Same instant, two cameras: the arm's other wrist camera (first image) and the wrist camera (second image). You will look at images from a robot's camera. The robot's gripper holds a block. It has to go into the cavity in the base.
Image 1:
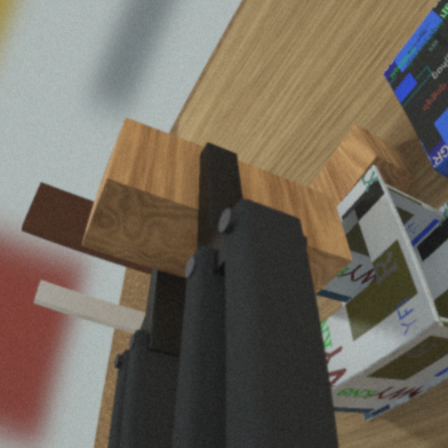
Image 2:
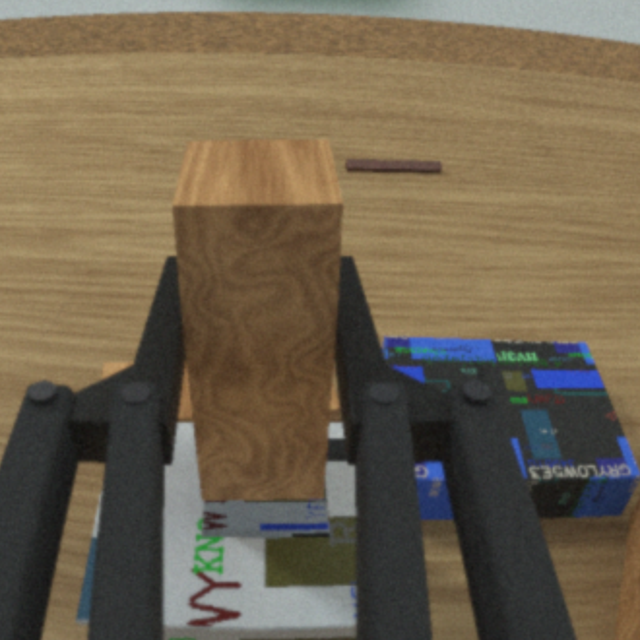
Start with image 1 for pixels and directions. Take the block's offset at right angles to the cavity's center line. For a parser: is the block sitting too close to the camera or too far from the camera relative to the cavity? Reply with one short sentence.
It is too far from the camera.
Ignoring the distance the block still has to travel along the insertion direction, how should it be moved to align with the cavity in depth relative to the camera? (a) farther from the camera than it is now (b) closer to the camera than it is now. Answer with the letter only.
b
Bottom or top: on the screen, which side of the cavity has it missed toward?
top
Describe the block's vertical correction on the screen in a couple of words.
Move it down
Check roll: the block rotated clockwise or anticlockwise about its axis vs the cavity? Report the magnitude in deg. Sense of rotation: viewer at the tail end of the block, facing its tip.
0 degrees
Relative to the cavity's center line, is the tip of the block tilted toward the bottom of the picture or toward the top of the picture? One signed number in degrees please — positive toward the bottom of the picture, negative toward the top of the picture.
-1
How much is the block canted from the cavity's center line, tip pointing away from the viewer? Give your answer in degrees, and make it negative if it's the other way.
0
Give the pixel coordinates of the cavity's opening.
(336,267)
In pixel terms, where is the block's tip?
(318,252)
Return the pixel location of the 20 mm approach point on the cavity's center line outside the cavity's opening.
(289,252)
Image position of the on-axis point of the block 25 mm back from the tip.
(255,232)
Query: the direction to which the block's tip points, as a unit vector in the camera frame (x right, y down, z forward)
[0.91, 0.33, 0.23]
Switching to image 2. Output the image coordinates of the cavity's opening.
(265,488)
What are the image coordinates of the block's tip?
(262,455)
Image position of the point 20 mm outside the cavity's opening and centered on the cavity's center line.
(266,432)
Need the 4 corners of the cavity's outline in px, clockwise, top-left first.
(208,444), (322,444), (330,536), (201,537)
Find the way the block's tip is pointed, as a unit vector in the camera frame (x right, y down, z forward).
[0.01, 0.84, 0.54]
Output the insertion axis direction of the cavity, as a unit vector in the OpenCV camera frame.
[0.00, 0.84, 0.54]
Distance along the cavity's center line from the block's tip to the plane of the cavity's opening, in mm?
7 mm
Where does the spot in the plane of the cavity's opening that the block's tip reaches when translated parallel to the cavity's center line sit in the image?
(262,473)
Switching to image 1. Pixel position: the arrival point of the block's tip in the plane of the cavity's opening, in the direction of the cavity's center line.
(332,257)
